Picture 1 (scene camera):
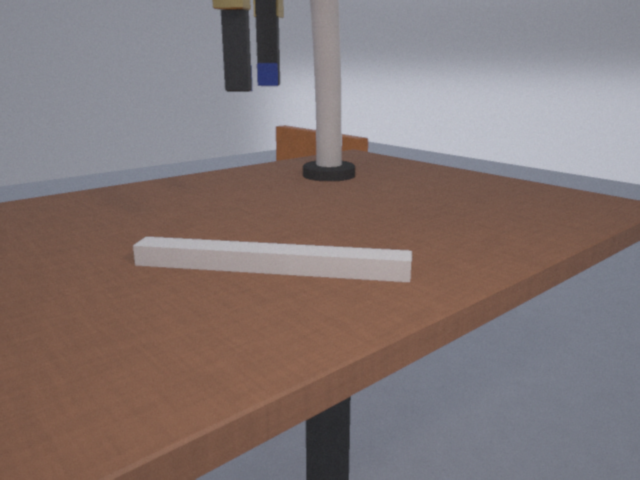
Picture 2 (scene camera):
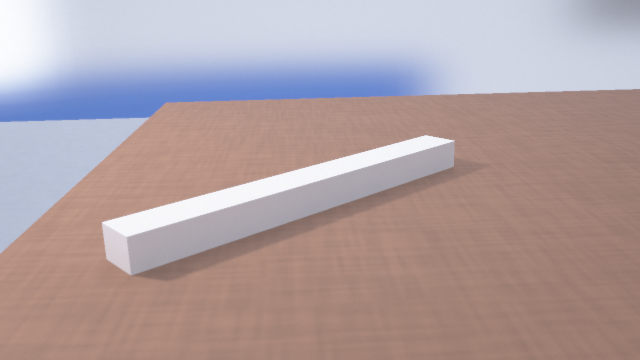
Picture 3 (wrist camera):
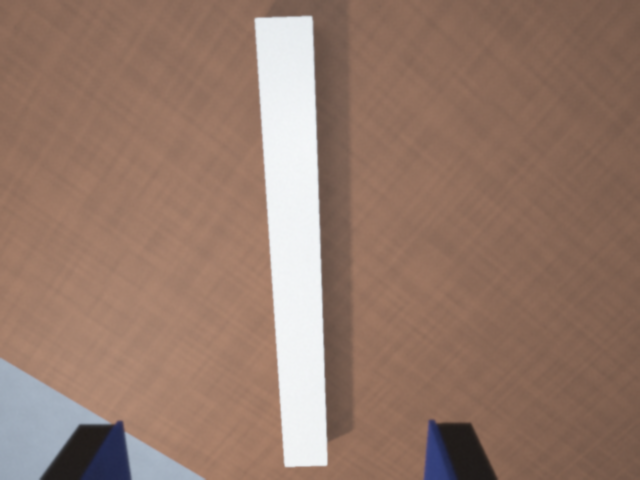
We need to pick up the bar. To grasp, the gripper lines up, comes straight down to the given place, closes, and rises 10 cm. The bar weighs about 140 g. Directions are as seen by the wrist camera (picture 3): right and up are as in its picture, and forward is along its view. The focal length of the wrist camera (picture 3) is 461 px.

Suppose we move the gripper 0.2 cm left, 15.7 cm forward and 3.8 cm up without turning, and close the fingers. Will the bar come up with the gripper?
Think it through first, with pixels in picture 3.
Open fingertips: [234, 266] and [361, 266]
Their height above the table: 0.6 cm
Way in: clear.
The fingers overlap it by 1.4 cm from their tips.
Width at the pads: 2.7 cm
Once gripped, the pads press on it head-on.
Weight: about 140 g
Center of mass: [297, 268], 0.0 cm horizontally from the middle of where it's gripped
The pads can hold that.
Answer: Yes.

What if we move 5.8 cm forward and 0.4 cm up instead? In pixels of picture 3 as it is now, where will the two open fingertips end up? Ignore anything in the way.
[191, 370] and [390, 370]
